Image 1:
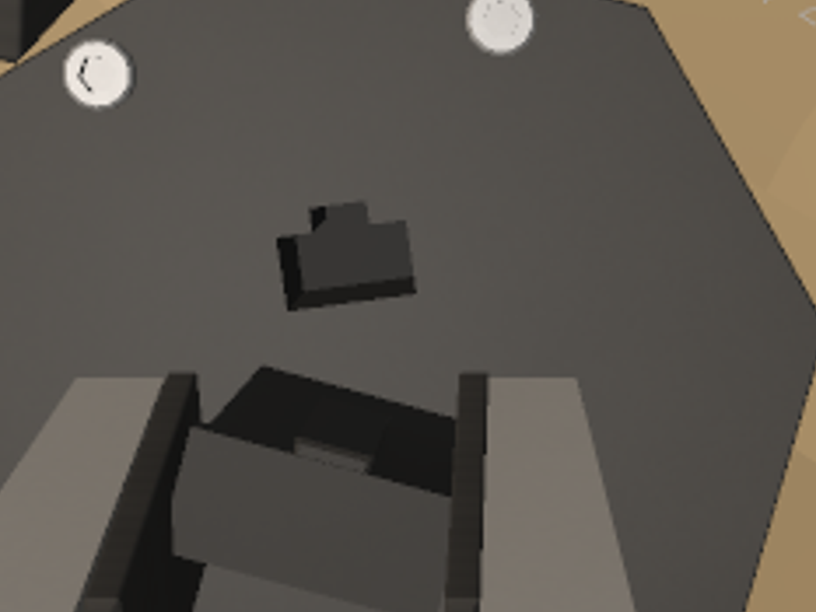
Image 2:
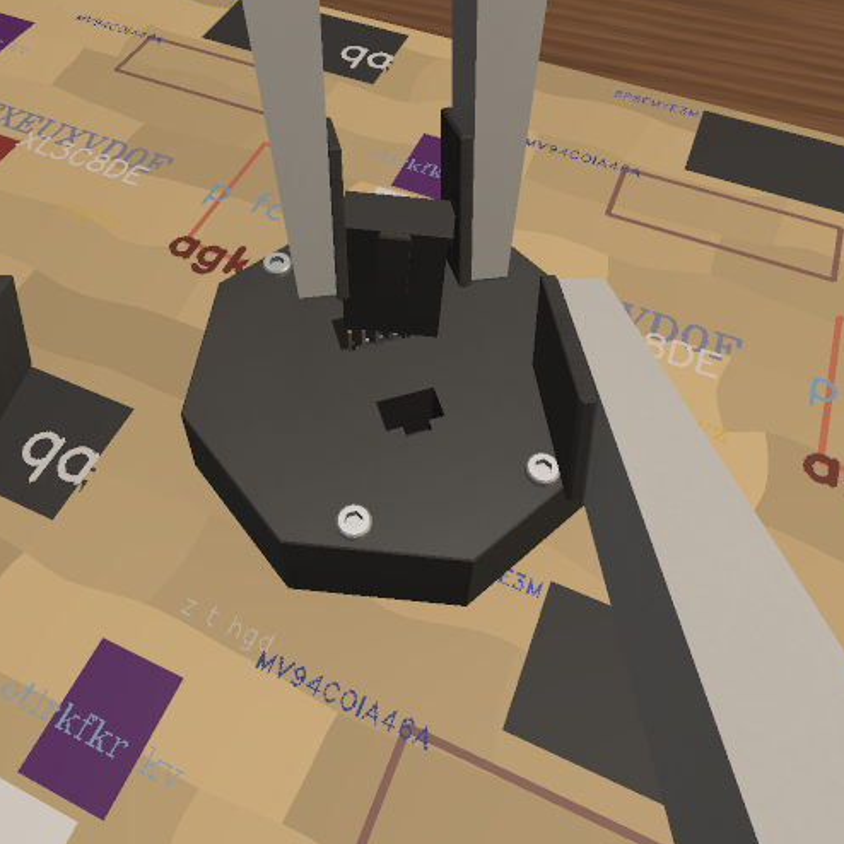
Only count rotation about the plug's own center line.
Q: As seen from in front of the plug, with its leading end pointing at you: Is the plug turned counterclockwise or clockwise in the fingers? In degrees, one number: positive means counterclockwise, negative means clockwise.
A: 16
